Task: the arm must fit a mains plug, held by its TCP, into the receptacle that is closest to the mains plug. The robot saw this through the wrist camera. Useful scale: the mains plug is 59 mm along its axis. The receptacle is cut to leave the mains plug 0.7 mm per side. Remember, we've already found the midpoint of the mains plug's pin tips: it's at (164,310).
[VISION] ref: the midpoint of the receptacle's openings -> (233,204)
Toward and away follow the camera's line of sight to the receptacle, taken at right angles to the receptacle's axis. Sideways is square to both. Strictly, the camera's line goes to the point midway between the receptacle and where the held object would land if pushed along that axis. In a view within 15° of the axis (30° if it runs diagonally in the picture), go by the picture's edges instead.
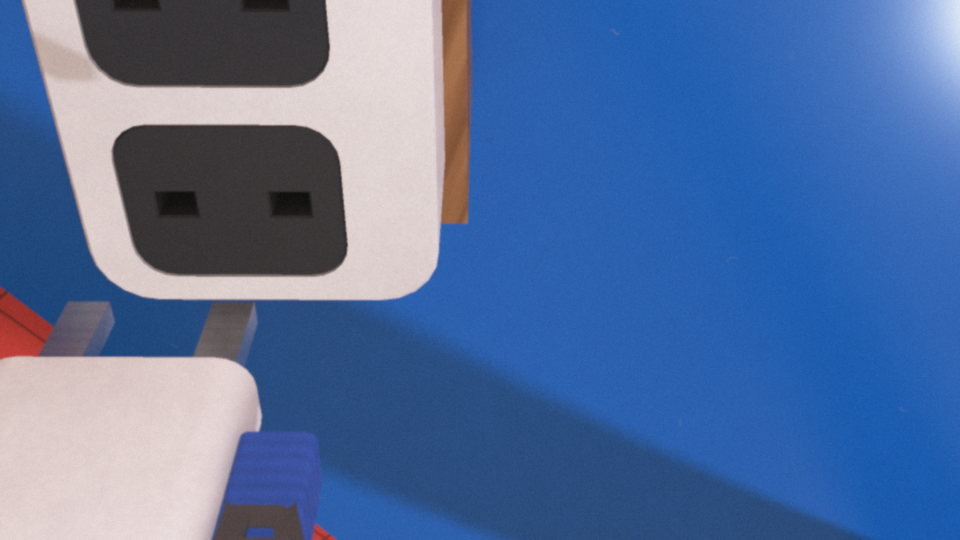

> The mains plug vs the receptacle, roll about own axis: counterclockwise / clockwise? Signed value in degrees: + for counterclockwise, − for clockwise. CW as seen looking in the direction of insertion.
0.0
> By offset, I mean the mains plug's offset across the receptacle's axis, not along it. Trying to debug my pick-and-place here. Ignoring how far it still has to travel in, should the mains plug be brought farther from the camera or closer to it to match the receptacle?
Farther
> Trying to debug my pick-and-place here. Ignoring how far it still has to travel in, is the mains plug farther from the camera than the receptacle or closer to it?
Closer
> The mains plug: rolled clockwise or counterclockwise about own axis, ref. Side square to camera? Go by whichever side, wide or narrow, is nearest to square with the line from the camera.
Counterclockwise
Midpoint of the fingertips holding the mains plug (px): (103,456)
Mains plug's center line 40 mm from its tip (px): (79,512)
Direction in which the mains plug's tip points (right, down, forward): [0.01, -0.58, 0.81]
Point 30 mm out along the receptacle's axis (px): (197,298)
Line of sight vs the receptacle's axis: 34.6 degrees
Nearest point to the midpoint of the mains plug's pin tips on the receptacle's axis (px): (176,351)
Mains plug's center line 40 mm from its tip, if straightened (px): (79,512)
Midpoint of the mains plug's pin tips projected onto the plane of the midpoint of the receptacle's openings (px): (224,167)
